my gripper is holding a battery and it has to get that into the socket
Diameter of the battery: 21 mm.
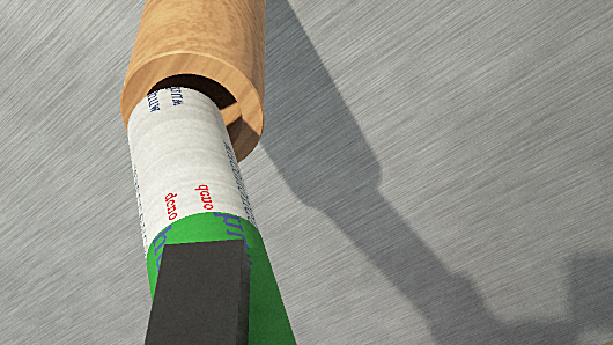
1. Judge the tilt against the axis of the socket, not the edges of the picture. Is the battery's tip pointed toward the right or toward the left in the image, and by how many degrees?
Toward the left, 12.5°

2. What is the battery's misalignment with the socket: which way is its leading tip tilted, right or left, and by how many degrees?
Left, 12.5 degrees

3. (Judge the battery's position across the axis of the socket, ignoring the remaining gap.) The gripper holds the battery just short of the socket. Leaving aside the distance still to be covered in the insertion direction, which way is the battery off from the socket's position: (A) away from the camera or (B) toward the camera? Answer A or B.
B

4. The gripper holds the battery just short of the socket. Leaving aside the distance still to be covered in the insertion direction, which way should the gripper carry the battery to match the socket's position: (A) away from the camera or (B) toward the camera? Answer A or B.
A

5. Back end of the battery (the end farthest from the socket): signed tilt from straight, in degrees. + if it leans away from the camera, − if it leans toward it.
-5.7°

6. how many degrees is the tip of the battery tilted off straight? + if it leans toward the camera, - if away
-5.7°

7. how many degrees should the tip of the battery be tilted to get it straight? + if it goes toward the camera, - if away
+5.7°

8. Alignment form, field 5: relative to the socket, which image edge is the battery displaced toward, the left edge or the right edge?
Left edge
